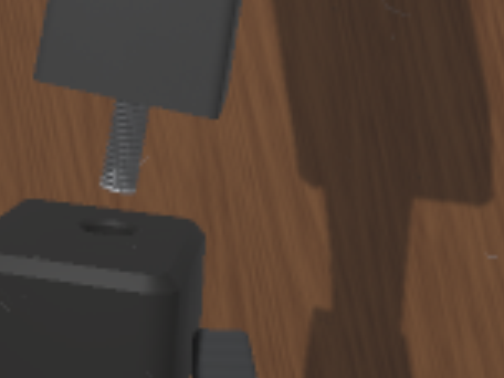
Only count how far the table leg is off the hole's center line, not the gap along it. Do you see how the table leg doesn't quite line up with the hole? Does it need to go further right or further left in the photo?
It needs to go further left.
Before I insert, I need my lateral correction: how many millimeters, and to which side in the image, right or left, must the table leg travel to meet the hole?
1 mm, left
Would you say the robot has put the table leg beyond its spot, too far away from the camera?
Yes
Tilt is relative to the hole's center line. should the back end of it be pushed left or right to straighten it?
left
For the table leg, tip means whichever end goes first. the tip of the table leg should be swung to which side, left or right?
right
